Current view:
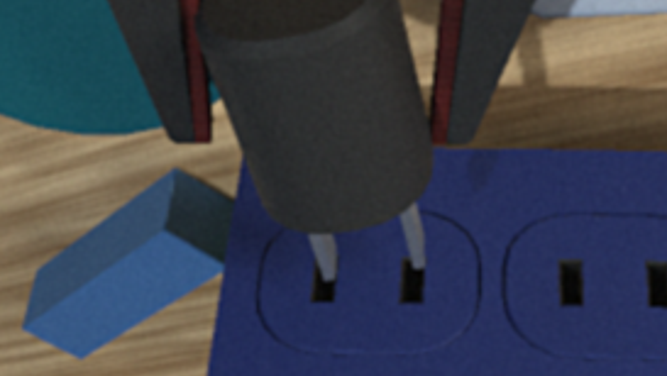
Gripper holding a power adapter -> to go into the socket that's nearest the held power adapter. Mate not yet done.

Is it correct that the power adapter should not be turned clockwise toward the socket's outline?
No
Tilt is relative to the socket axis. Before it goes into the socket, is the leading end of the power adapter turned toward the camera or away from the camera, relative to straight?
toward
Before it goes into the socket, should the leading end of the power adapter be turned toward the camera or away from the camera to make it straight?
away
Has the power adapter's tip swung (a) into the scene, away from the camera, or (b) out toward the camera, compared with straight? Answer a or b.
b
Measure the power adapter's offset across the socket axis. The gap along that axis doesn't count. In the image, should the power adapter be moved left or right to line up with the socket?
Left
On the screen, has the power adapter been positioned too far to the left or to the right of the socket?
It has been positioned too far to the right.
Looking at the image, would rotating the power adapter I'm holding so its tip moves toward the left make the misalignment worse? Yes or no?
No
